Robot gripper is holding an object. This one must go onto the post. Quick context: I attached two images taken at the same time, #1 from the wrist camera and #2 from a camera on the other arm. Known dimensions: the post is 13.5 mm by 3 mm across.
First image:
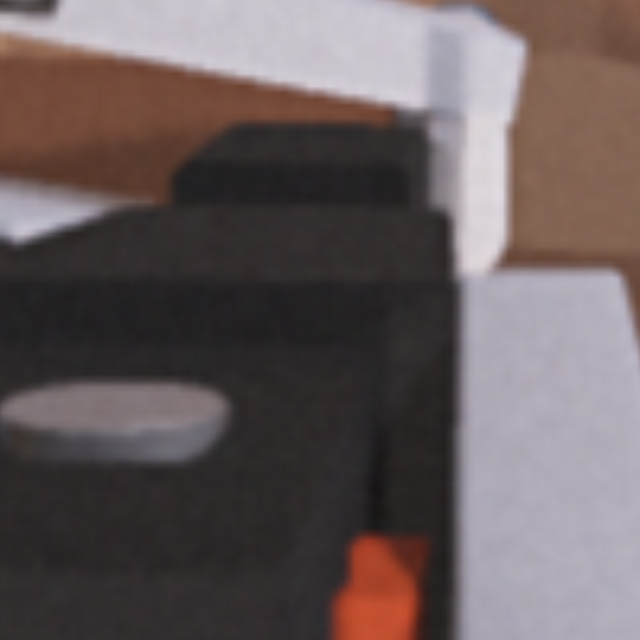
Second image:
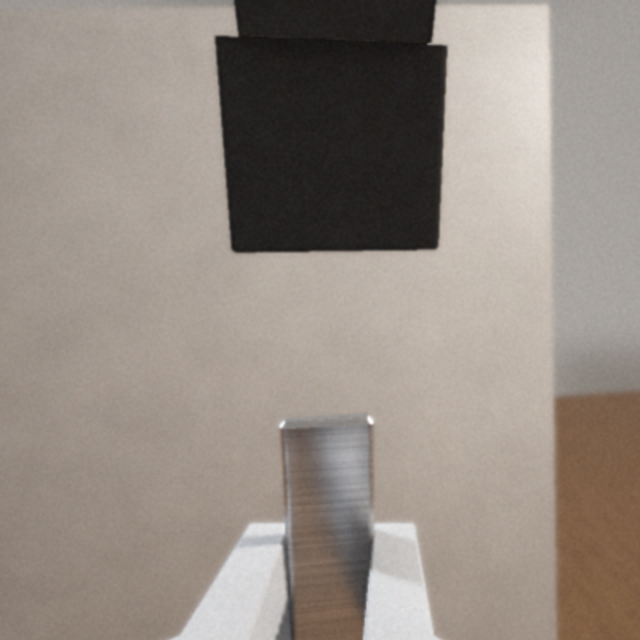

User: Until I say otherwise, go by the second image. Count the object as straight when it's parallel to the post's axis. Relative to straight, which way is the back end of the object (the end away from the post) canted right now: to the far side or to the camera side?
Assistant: Camera side

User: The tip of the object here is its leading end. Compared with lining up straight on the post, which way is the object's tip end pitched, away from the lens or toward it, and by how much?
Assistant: Away from the lens, 2°

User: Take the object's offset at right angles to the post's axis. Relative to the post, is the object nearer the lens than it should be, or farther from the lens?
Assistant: Nearer

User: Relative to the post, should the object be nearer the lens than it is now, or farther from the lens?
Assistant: Farther

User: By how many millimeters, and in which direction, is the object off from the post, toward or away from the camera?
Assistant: 6.4 mm toward the camera

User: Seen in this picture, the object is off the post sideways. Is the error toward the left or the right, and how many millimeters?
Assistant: Toward the right, 1.4 mm

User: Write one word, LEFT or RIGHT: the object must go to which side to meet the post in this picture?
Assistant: LEFT

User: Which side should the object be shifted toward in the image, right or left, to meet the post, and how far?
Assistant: Left, 1.4 mm
